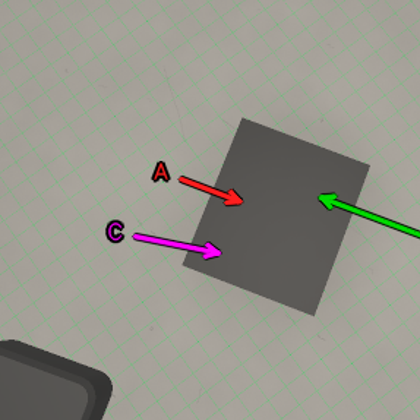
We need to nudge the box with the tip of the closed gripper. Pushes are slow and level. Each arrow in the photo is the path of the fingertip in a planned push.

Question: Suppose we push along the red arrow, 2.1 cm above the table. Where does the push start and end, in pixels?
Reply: From (181, 179) to (239, 201)

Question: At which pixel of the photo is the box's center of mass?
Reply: (278, 217)

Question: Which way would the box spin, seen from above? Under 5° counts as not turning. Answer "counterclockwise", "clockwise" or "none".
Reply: none
